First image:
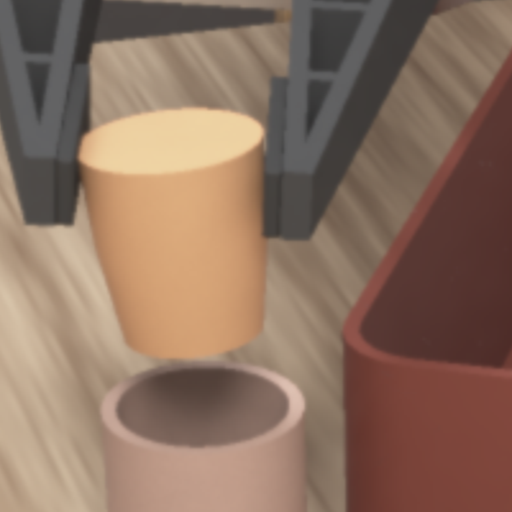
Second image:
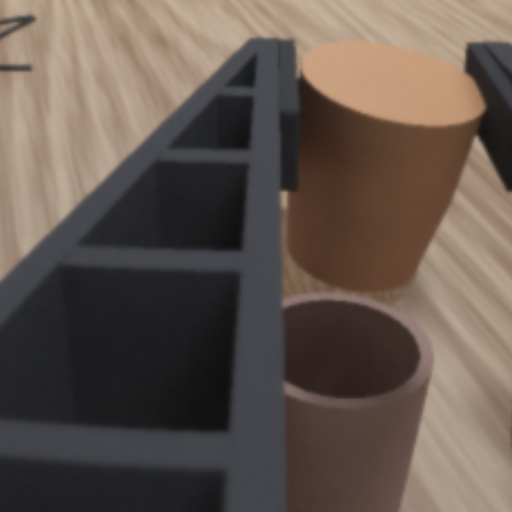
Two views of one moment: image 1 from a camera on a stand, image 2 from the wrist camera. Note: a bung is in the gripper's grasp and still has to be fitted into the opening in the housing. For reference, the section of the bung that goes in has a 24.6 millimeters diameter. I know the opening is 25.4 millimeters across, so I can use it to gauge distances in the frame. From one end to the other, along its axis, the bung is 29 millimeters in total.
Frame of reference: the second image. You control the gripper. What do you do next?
Swing the bung's top 5 degrees left and 3 degrees to the far side, pivoting on its lower end. Shift the bung 4 mm to the near side. Then slide it straight in.
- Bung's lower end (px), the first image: (194, 330)
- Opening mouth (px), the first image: (203, 406)
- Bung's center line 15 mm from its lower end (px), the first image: (181, 232)
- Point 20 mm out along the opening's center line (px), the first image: (197, 283)
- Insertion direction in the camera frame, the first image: [-0.03, 0.87, 0.50]
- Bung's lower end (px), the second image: (352, 251)
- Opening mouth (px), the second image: (338, 345)
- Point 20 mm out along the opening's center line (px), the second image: (355, 235)
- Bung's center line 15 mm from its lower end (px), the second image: (373, 166)
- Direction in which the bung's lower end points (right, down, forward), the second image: [-0.17, 0.91, 0.38]
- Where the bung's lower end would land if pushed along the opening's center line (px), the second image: (340, 329)
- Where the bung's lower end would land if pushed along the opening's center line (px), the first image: (198, 420)
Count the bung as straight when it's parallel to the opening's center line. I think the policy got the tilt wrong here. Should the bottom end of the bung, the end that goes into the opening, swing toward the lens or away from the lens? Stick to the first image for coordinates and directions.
away
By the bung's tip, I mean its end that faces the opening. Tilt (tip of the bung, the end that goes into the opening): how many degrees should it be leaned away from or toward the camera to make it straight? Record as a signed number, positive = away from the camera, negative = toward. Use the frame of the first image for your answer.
4°
